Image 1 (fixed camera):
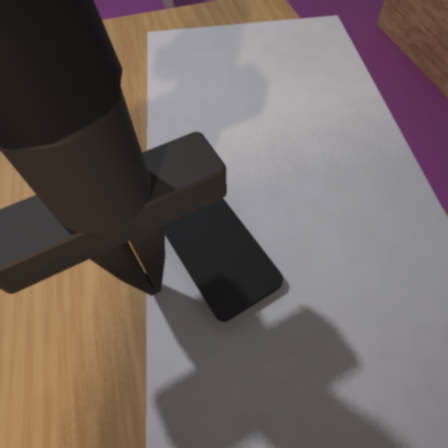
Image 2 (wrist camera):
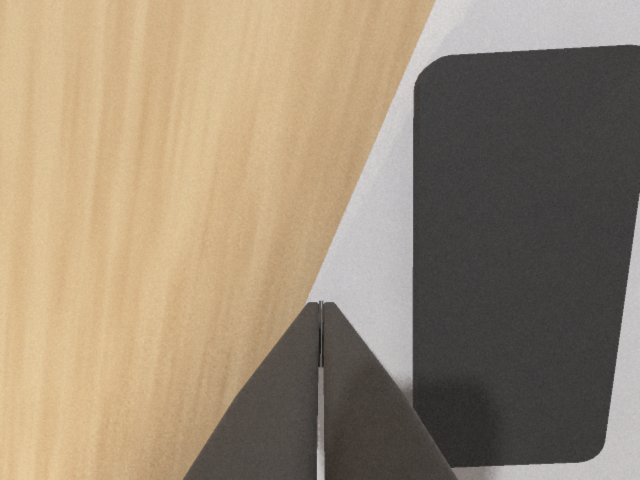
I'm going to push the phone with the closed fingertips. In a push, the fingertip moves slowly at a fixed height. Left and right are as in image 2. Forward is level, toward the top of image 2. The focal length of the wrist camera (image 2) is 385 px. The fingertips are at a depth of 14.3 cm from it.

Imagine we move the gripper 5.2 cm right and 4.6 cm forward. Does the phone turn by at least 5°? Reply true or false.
true

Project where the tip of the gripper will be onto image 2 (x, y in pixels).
[473, 196]

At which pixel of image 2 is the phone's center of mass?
[516, 280]

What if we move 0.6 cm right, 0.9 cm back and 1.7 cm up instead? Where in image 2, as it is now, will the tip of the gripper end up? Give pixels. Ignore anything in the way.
[338, 369]
